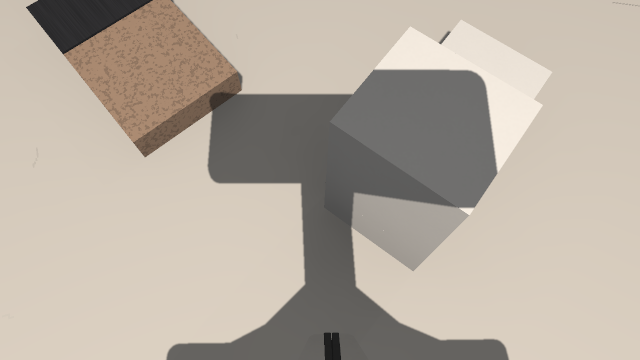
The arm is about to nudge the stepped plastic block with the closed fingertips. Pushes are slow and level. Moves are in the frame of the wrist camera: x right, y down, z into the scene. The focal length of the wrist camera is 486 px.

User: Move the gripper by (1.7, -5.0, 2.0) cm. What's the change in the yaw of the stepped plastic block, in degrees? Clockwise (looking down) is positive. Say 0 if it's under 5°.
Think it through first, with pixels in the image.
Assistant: The push goes from (331, 341) to (396, 124).
In the image, it goes mostly up.
The center of mass is at (429, 145). Projected to the push's height, it's at (447, 111).
The push's line passes left of the center of mass.
Pushing up, left of the center of mass, turns it clockwise.
Answer: 10

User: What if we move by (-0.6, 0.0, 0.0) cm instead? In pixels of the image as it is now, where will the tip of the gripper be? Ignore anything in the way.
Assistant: (302, 341)

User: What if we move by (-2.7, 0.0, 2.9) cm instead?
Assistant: (230, 306)
